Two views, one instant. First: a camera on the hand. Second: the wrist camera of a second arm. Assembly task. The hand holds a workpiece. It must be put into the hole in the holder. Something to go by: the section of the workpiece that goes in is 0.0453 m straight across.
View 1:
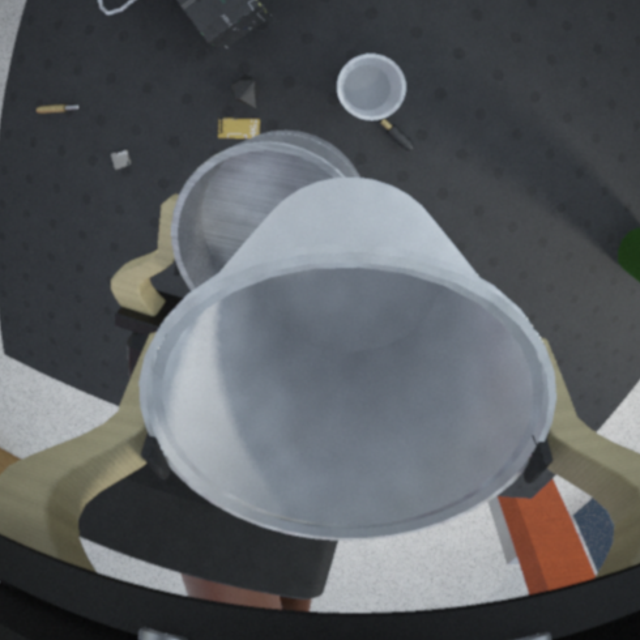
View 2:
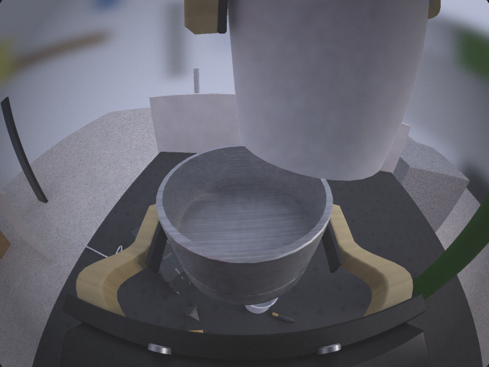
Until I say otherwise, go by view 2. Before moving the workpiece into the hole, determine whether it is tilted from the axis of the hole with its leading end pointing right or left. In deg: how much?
1° left
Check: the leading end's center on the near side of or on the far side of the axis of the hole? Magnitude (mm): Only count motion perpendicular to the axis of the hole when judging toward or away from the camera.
9 mm to the far side
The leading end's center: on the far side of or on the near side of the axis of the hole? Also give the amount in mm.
9 mm to the far side
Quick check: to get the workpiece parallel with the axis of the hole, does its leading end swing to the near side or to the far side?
Near side
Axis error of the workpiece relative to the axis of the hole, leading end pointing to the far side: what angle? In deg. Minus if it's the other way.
2
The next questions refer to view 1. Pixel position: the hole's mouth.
(266, 247)
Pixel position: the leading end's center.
(349, 274)
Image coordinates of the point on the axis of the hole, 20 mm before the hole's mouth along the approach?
(249, 280)
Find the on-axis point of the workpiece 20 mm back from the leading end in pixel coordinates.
(348, 323)
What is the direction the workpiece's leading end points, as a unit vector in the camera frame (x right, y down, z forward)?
[0.00, -0.48, 0.88]
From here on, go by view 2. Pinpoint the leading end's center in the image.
(313, 135)
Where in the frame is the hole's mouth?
(244, 181)
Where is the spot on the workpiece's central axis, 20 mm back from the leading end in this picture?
(322, 70)
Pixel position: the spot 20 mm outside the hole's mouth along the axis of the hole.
(243, 118)
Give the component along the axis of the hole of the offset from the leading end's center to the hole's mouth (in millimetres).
14
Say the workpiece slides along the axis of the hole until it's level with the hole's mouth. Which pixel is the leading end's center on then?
(306, 172)
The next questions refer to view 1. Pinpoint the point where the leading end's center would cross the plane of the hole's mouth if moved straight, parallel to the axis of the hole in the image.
(349, 251)
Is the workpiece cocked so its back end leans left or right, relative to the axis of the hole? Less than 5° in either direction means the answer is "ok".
ok
